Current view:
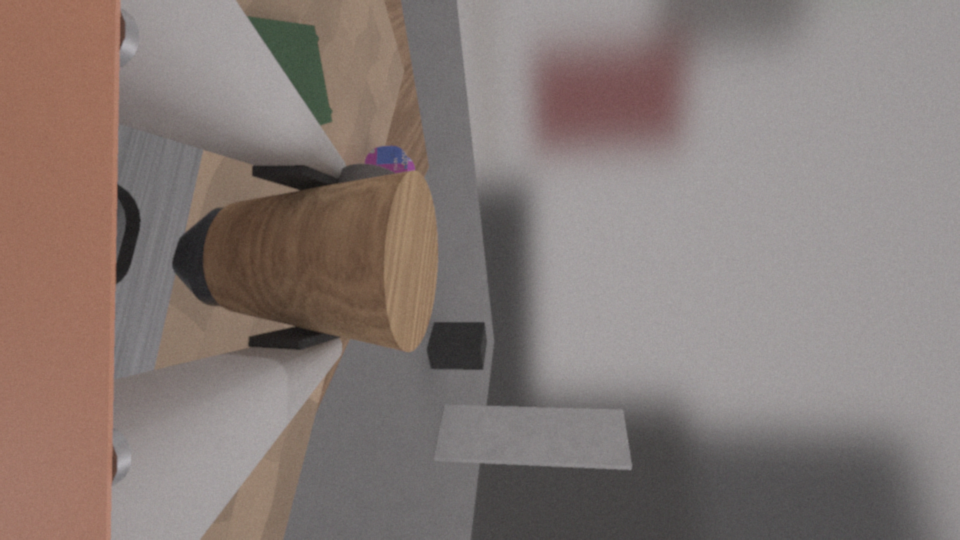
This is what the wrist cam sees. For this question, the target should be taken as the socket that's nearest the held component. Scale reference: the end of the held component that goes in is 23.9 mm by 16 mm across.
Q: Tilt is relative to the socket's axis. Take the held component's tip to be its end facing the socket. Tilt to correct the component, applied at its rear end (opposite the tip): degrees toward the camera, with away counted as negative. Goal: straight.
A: -2°
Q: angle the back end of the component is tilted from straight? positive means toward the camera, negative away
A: +2°
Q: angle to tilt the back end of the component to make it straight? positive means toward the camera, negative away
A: -2°
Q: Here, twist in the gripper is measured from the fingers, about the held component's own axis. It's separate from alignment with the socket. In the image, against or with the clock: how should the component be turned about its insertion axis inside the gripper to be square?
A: against the clock
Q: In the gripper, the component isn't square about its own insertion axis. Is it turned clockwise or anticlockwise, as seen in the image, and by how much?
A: clockwise, 20°
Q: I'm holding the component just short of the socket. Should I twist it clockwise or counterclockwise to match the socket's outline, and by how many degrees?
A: Counterclockwise, 3 degrees.
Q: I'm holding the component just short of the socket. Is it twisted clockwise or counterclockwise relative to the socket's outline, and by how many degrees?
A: Clockwise, 3 degrees.
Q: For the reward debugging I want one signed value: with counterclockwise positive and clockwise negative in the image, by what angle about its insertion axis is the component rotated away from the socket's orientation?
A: -3°
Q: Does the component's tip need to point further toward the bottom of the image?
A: Yes
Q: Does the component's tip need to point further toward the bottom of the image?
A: Yes
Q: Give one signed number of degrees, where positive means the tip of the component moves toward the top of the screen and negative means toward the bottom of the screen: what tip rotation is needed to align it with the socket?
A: -2
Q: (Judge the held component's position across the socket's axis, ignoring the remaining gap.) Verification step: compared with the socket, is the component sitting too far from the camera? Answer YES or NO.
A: YES
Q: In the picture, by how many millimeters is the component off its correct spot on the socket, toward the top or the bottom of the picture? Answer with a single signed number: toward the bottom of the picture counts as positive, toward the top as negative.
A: +6 mm
